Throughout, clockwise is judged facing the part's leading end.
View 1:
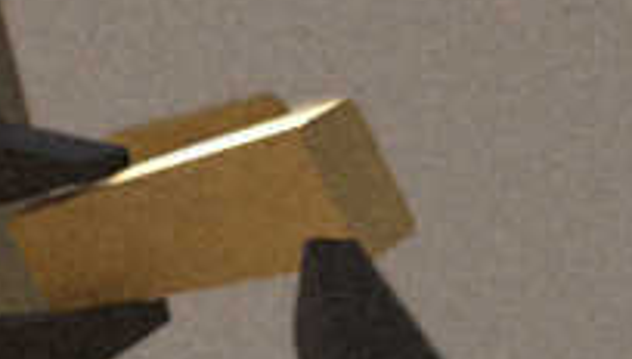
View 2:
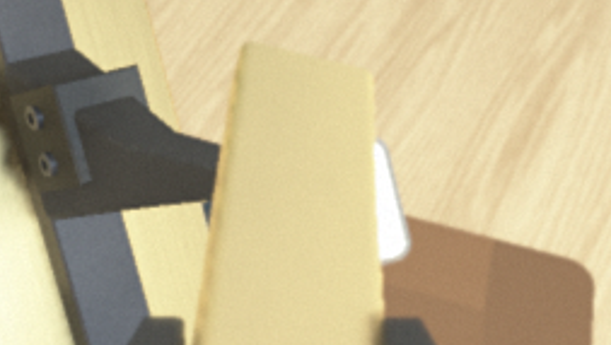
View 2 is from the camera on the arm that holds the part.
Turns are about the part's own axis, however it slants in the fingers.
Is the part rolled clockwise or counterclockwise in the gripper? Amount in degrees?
Counterclockwise, 13 degrees

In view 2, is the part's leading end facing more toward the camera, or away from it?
Away

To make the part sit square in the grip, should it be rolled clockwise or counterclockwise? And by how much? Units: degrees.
Clockwise, 13 degrees
